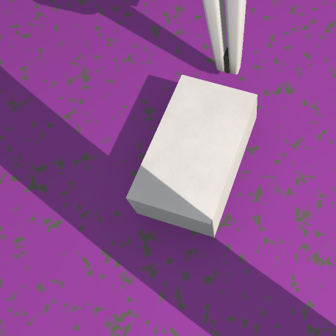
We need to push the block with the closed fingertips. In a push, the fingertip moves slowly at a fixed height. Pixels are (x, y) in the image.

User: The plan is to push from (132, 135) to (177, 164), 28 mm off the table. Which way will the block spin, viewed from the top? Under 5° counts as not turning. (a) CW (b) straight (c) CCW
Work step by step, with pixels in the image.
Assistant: In the image, it goes mostly right.
The center of mass is at (197, 153). Projected to the push's height, it's at (195, 146).
The push's line passes below the center of mass.
Pushing right, below the center of mass, turns it counterclockwise.
Answer: c
